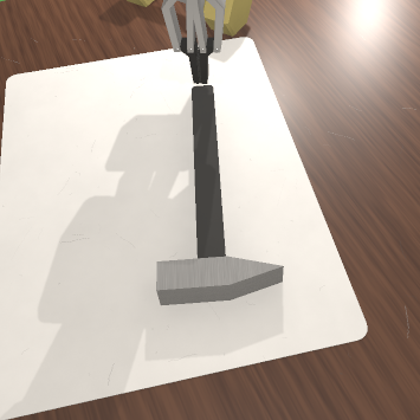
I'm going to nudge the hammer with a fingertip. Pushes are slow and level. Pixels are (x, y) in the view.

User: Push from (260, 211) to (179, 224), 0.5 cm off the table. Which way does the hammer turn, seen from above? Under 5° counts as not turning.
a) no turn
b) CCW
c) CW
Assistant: b

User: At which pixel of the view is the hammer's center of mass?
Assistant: (208, 263)

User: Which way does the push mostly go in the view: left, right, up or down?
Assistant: left
